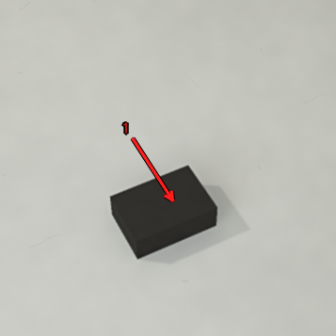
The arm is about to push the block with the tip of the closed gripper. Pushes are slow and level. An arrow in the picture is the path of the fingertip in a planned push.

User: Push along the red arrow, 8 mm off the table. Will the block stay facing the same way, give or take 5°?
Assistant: No.
